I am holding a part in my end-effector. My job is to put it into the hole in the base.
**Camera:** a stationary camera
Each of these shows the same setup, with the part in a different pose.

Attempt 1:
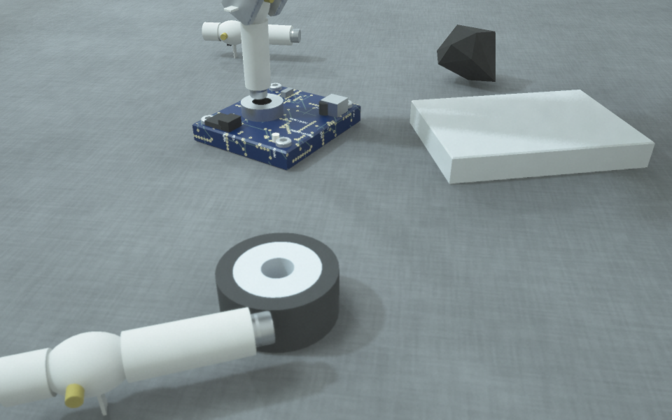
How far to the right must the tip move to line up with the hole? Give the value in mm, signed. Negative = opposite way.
1.3
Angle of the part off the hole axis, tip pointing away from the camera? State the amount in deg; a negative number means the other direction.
3
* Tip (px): (258, 95)
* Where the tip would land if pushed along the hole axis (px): (259, 101)

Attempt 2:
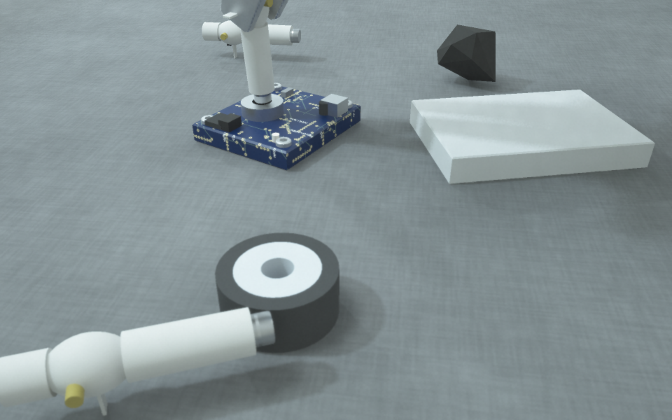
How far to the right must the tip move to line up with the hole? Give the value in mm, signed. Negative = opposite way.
-0.6
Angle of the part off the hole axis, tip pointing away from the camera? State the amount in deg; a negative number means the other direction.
3
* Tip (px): (263, 99)
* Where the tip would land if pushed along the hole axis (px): (263, 102)

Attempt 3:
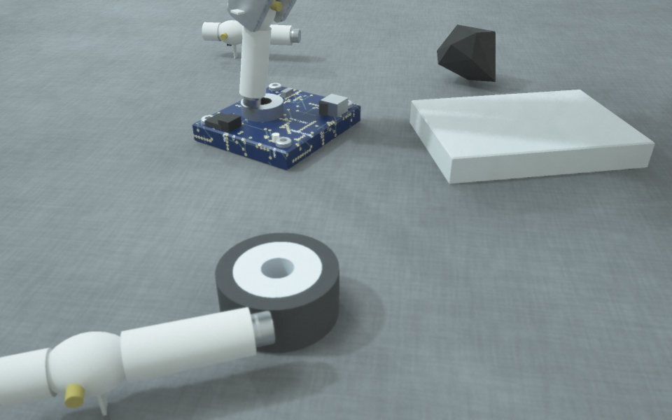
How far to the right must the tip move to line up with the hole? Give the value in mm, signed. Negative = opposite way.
4.9
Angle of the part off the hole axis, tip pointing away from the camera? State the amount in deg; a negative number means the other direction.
0
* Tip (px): (251, 104)
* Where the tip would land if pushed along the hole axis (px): (251, 106)

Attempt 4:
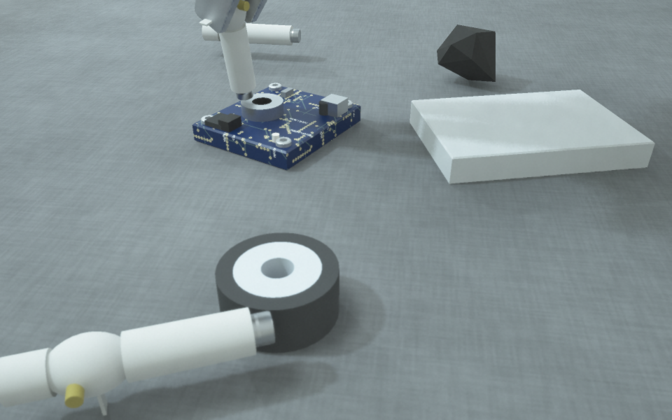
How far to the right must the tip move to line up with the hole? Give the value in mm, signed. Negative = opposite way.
7.7
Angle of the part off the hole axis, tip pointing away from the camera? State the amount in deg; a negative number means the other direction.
11
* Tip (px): (245, 95)
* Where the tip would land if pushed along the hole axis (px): (245, 99)

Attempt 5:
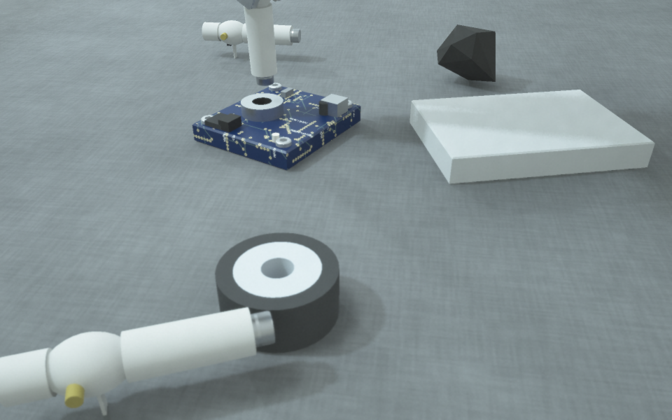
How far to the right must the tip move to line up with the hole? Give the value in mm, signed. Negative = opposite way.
-2.2
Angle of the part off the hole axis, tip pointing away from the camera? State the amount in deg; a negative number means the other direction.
2
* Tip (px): (265, 82)
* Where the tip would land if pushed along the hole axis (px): (266, 101)

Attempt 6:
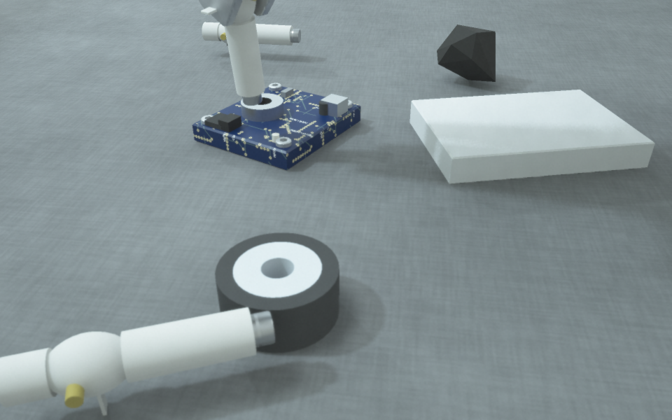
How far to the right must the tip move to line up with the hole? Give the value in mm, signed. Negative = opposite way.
4.1
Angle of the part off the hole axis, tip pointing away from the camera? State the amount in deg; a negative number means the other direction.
6
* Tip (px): (252, 101)
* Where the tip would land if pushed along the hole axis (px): (254, 125)

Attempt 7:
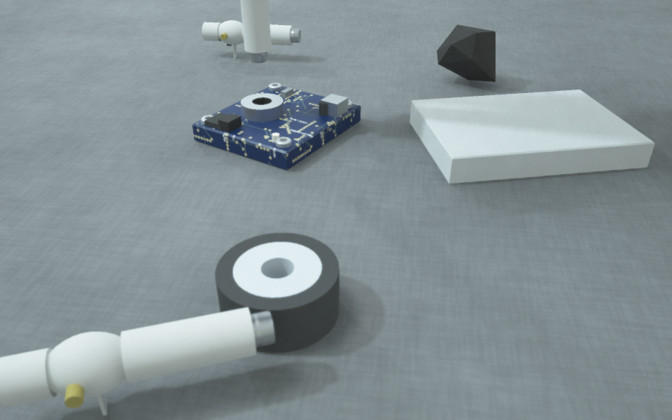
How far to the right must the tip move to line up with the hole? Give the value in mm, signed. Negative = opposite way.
0.0
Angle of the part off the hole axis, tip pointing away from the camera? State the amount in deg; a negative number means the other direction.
0
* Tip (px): (259, 60)
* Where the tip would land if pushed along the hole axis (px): (262, 101)
